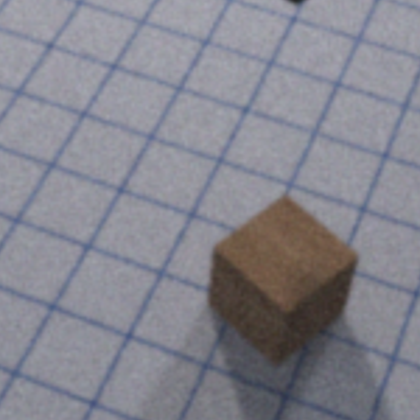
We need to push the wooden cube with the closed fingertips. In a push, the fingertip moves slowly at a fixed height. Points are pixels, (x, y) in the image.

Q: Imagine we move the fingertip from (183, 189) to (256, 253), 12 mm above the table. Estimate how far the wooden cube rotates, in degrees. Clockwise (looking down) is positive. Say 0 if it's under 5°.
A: 0
